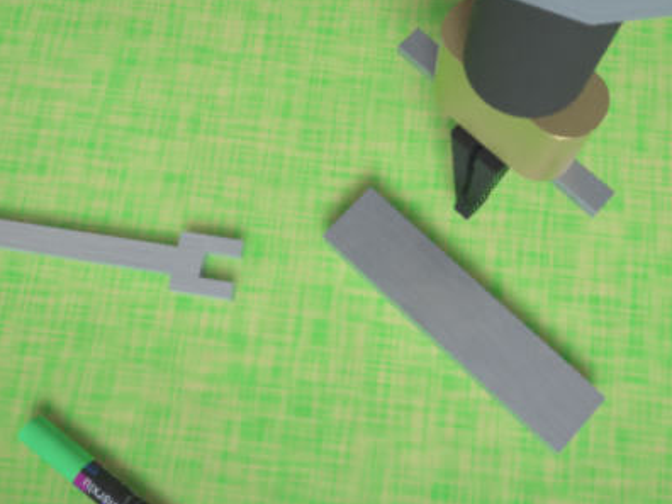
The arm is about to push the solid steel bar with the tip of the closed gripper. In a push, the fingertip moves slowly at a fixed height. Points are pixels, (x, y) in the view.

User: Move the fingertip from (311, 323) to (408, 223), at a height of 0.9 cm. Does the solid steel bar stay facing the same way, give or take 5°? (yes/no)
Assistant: no
